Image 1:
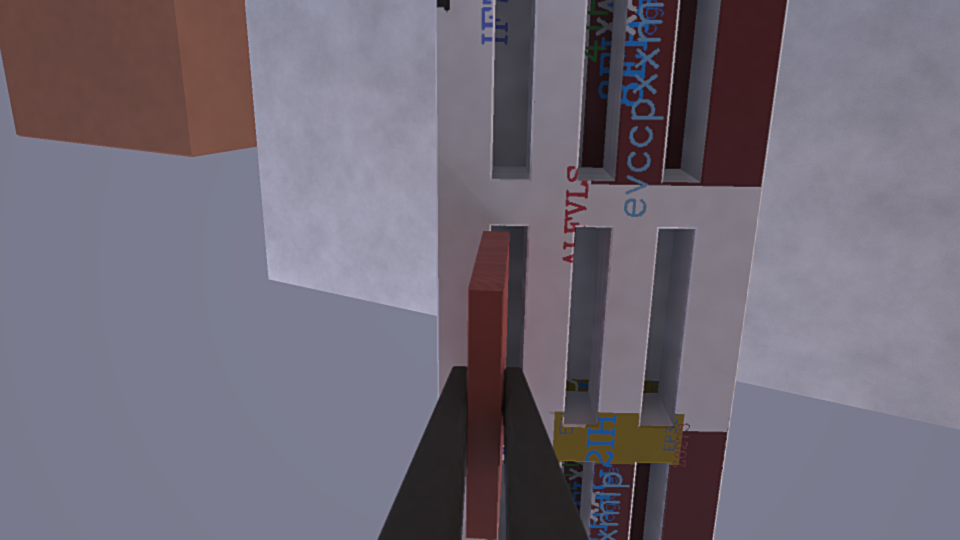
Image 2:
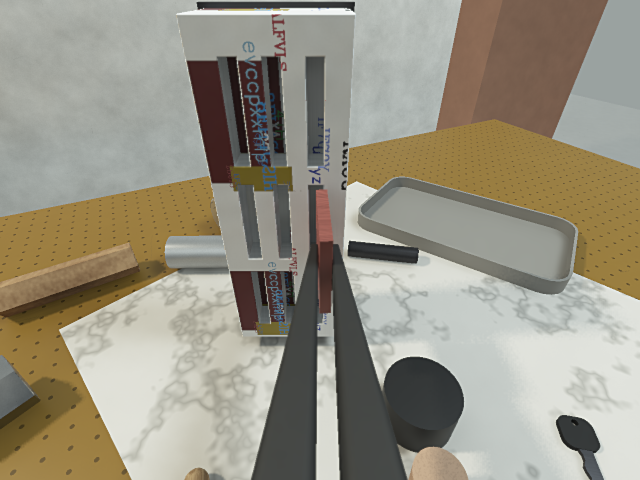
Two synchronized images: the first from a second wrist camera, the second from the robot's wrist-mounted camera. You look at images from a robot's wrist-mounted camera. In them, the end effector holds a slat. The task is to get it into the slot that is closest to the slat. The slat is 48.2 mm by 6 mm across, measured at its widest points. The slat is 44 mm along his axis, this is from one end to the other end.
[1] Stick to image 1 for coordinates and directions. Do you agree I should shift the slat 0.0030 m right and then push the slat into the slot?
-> No. Swing the slat's back end 2° right and 2° farther from the camera, pivoting on its leading end. Then make that move, and slide it straight in.

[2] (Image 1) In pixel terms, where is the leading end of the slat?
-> (494, 331)

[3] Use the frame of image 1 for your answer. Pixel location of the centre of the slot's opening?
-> (506, 329)

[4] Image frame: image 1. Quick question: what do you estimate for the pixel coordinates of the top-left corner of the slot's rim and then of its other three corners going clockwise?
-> (491, 225), (527, 226), (521, 424), (487, 423)

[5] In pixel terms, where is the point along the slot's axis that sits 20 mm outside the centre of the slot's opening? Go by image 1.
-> (508, 367)

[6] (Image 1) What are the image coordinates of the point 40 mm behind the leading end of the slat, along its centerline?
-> (484, 411)

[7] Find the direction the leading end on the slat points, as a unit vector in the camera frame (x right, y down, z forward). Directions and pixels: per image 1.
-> [0.06, -0.26, 0.96]

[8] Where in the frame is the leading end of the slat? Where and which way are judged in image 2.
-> (321, 226)

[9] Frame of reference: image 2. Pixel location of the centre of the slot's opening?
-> (316, 224)

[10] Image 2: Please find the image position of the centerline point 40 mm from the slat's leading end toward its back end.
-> (325, 275)

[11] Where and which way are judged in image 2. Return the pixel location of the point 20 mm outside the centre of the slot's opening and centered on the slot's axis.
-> (315, 246)

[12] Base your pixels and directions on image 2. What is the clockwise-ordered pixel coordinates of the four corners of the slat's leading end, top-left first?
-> (315, 189), (327, 189), (326, 257), (316, 257)

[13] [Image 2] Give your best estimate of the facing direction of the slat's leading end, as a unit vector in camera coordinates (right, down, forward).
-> [-0.04, -0.62, 0.78]

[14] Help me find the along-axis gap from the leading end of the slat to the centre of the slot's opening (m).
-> 0.0012 m

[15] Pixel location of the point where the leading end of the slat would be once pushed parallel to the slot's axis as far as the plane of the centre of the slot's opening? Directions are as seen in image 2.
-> (321, 225)

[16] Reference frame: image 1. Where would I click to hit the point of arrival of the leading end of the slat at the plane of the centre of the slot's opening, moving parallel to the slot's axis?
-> (494, 329)

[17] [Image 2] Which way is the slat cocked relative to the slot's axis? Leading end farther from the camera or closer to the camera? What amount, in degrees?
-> Closer, 2°

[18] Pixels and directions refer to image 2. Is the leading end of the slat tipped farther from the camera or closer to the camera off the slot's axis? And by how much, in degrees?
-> Closer, 2°
